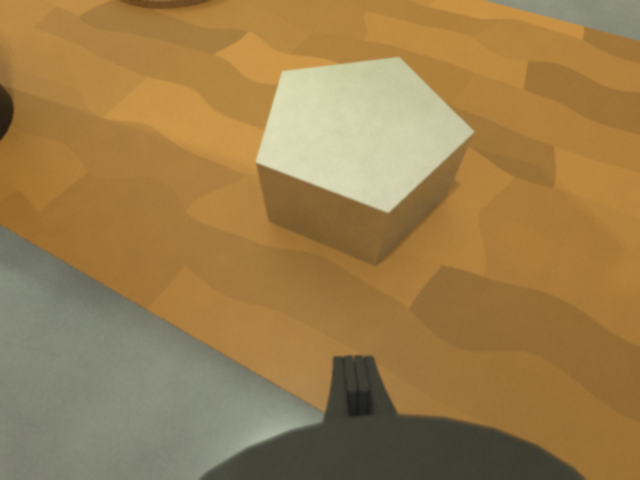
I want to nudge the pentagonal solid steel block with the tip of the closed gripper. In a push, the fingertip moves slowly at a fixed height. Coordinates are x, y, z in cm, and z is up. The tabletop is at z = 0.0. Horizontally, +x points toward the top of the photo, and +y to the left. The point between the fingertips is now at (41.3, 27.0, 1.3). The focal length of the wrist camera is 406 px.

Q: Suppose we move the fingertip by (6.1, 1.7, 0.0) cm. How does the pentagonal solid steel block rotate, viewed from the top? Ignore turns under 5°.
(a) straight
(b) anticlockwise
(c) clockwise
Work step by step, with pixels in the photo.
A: The push goes from (353, 376) to (295, 190).
In the photo, it goes mostly up.
The center of mass is at (356, 156). Projected to the push's height, it's at (355, 162).
The push's line passes left of the center of mass.
Pushing up, left of the center of mass, turns it clockwise.
Answer: c
